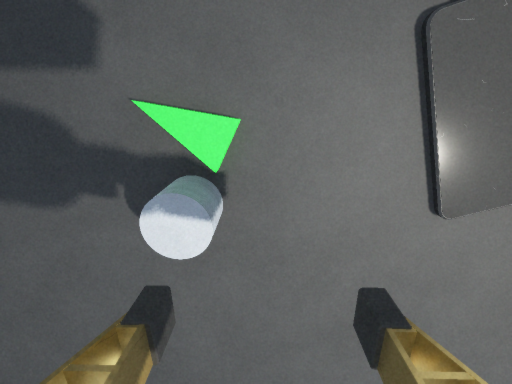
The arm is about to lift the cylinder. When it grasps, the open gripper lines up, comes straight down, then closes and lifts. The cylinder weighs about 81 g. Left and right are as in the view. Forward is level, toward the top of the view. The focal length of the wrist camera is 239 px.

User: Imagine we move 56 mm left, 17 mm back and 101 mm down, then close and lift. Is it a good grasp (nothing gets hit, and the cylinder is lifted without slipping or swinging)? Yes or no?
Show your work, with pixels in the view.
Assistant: Open fingertips: [152, 227] and [241, 227]
Their height above the table: 12 mm
Way in: clear.
The fingers overlap it by 33 mm from their tips.
Width at the pads: 47 mm
Once gripped, the pads press on it about 20° from head-on.
Weight: about 81 g
Center of mass: [186, 214], 19 mm horizontally from the middle of where it's gripped
The pads can hold that.
Answer: Yes

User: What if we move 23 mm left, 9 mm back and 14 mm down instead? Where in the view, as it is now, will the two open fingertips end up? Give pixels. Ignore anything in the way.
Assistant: [138, 296] and [293, 298]

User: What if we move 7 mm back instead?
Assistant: [175, 317] and [352, 320]
